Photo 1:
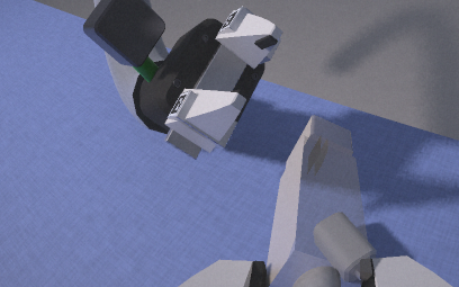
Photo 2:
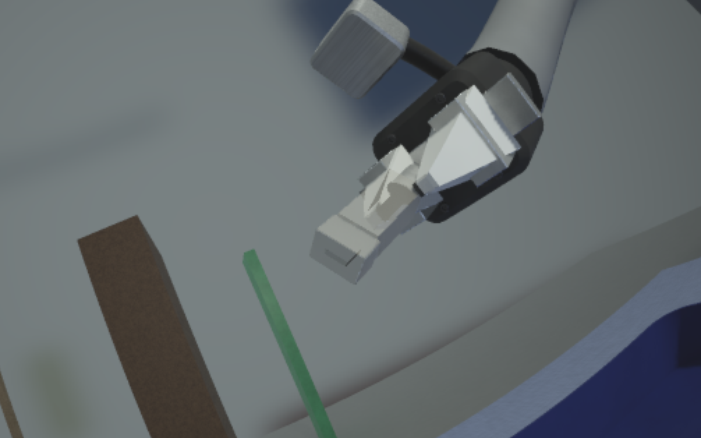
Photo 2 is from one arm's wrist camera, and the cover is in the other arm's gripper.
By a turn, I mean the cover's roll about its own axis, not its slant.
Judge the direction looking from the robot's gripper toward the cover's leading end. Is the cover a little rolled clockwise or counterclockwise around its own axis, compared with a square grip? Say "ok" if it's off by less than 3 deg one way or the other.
Clockwise
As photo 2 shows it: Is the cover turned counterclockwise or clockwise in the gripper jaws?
Counterclockwise
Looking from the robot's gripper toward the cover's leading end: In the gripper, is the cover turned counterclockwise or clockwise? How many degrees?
Clockwise, 29 deg
